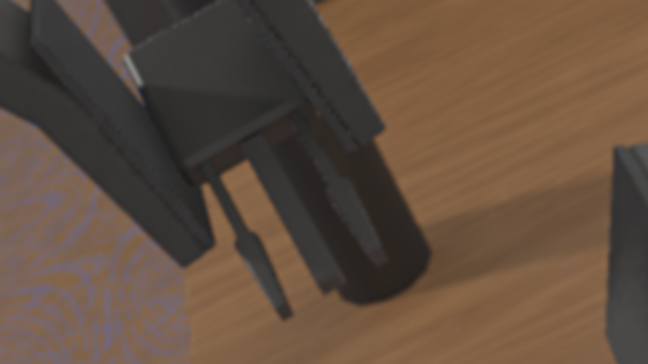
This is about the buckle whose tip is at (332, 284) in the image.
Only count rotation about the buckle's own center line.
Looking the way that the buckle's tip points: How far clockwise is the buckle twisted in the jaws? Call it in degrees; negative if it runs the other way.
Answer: -9
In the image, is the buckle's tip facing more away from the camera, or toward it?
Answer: Toward
